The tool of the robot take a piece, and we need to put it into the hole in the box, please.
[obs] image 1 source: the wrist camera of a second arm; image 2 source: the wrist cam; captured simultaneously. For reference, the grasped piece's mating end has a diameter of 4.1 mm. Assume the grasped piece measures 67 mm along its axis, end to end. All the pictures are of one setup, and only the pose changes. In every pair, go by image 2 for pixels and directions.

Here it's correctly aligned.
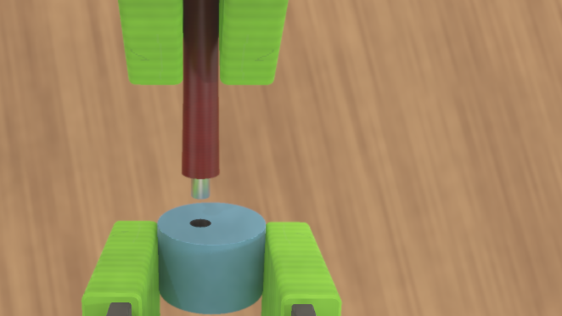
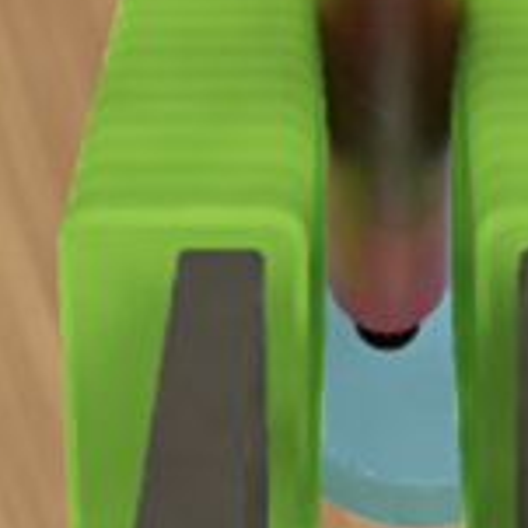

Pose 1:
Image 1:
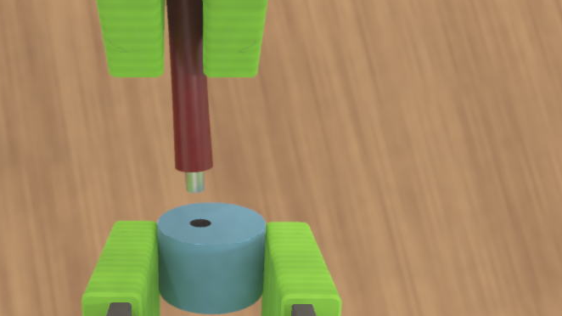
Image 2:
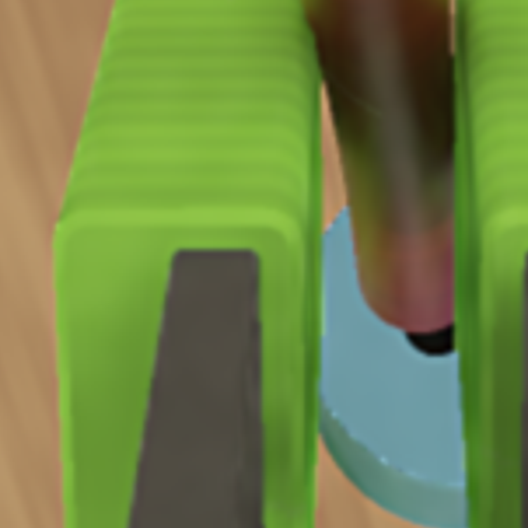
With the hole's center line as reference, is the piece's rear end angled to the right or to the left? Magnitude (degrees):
3 deg left

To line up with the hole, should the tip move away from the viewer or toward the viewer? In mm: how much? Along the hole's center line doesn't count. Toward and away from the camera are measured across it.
0.1 mm away

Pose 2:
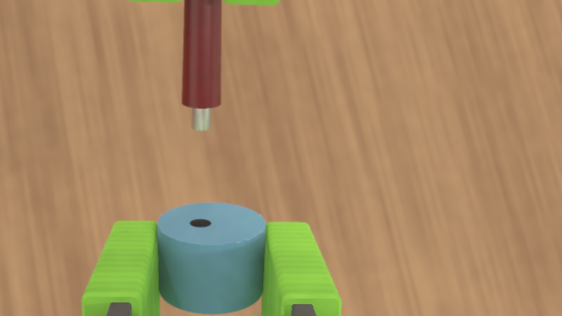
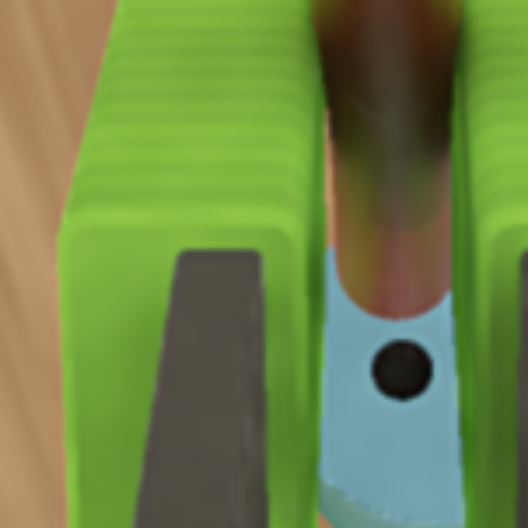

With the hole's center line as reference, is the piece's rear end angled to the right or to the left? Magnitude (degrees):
0 deg

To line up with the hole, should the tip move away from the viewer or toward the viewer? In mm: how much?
0.3 mm toward

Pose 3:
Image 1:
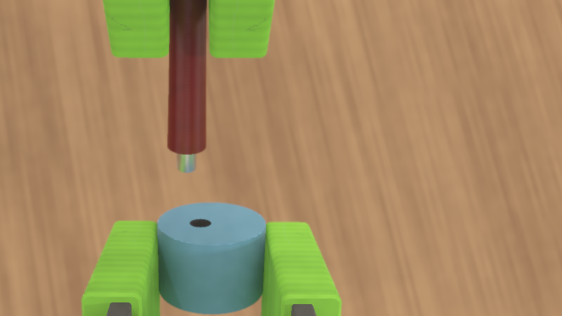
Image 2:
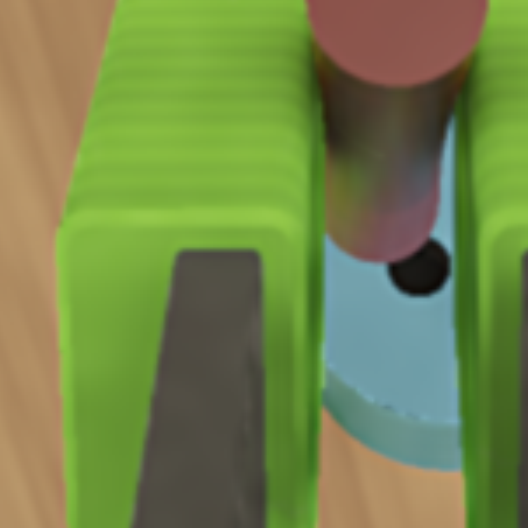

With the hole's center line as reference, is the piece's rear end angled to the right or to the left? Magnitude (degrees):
1 deg right

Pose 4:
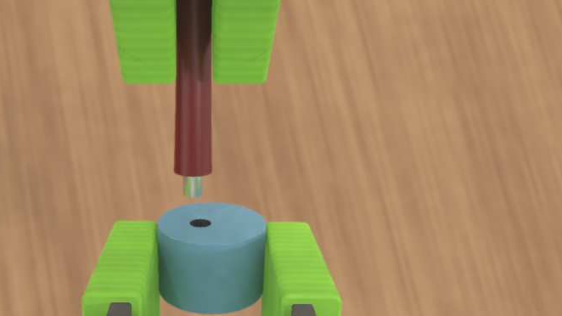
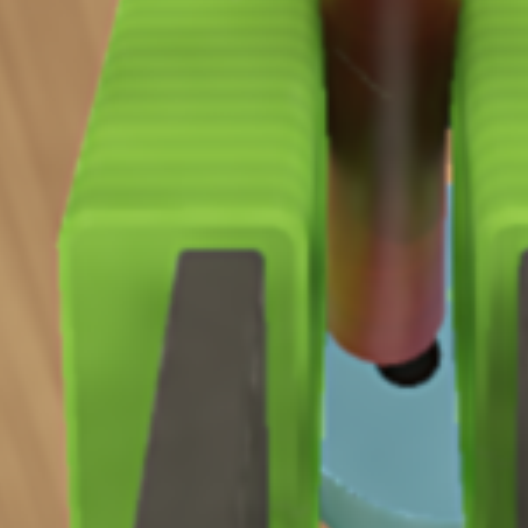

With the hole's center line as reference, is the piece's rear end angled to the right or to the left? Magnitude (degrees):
0 deg

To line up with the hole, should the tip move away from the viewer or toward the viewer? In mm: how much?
0.5 mm away
